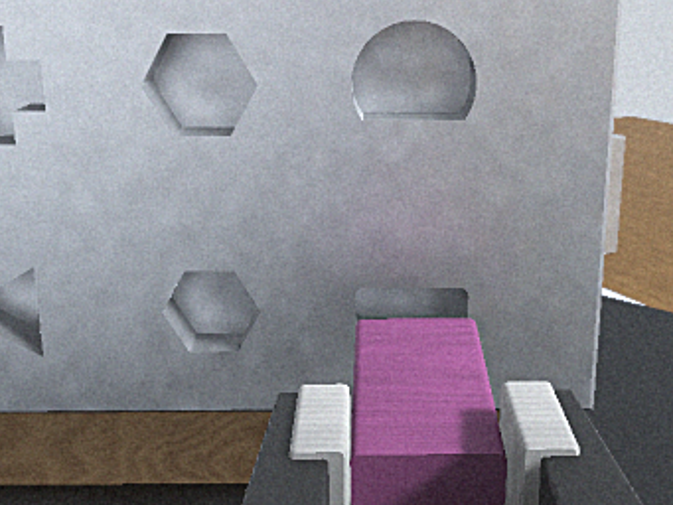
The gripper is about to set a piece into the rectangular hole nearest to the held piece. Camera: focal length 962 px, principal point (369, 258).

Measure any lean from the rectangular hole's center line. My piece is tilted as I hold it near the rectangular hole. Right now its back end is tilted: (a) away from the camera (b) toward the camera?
a
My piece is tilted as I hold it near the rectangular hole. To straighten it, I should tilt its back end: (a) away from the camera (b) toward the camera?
b
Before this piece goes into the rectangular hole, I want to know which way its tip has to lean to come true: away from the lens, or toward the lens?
Away from the lens
